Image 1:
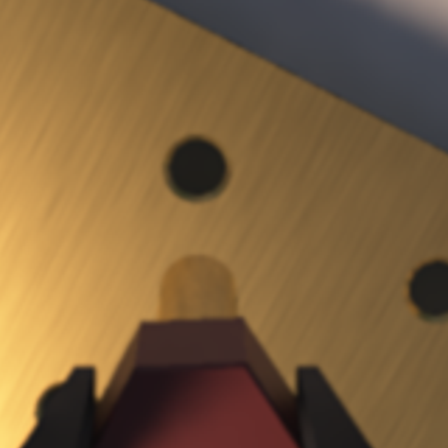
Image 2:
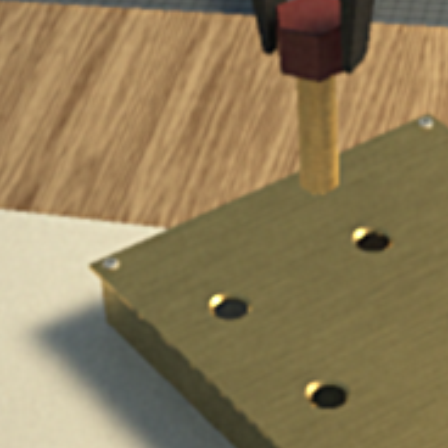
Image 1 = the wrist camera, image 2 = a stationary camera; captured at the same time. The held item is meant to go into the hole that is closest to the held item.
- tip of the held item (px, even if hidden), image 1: (198, 289)
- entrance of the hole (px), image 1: (197, 168)
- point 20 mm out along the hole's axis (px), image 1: (197, 192)
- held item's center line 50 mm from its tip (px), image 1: (195, 435)
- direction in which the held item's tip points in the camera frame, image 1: [0.01, -0.16, 0.99]
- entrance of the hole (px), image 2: (328, 394)
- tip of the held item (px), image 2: (319, 184)
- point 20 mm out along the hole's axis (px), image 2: (326, 344)
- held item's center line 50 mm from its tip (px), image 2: (314, 31)
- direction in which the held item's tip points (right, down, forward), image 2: [0.06, 0.73, 0.68]
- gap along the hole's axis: 80 mm
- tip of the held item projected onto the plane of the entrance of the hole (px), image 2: (327, 395)
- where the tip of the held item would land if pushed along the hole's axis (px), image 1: (197, 166)
